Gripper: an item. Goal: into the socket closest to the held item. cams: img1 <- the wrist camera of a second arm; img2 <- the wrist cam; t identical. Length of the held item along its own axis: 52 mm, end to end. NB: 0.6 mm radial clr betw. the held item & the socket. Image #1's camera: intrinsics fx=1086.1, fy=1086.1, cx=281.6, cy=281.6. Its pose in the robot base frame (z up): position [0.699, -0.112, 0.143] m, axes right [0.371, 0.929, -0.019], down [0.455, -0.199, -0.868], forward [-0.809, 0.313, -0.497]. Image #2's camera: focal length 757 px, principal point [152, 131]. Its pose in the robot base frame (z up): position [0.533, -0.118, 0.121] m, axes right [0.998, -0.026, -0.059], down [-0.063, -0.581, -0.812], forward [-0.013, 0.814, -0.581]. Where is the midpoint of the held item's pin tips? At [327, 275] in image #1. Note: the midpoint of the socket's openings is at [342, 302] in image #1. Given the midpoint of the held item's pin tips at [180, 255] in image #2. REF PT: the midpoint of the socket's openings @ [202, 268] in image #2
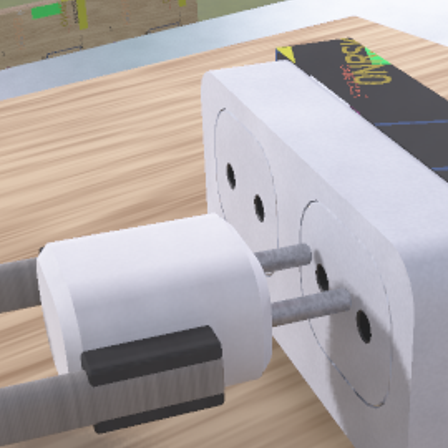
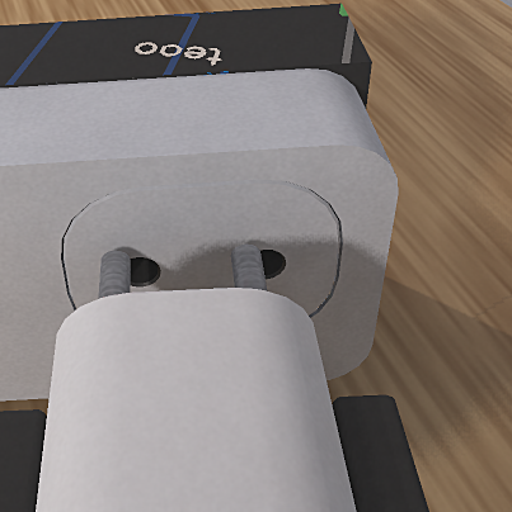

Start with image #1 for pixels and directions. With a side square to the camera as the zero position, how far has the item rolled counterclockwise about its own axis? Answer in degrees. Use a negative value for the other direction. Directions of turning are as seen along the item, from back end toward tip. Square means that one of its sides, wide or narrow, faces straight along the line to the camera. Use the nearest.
-32
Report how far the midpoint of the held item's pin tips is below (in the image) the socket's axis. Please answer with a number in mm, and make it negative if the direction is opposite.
-5.6
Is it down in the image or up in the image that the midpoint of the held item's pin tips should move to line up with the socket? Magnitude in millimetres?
5.6 mm down
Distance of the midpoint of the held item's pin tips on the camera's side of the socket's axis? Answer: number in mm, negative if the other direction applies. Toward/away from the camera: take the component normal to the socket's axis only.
-0.3
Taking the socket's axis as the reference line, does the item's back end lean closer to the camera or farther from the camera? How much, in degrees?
1° farther
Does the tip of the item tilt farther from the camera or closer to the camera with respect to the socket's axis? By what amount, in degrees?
1° closer
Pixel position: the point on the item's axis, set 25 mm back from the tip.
[201, 301]
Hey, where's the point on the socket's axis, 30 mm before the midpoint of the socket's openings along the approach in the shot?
[191, 336]
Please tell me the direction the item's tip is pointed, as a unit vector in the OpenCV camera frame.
[0.94, -0.19, 0.30]
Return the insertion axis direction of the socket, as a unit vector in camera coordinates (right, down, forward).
[0.93, -0.20, 0.31]
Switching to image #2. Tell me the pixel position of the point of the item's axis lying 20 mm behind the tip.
[186, 369]
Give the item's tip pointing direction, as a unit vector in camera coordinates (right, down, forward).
[-0.01, -0.58, 0.81]
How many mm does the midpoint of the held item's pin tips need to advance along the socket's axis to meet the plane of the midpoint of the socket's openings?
1.6 mm
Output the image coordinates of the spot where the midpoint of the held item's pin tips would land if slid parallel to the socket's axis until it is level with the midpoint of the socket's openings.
[179, 248]
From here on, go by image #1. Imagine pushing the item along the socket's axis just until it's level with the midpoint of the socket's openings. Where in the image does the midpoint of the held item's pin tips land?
[335, 273]
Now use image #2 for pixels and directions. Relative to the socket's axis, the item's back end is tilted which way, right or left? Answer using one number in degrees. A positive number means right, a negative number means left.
-1
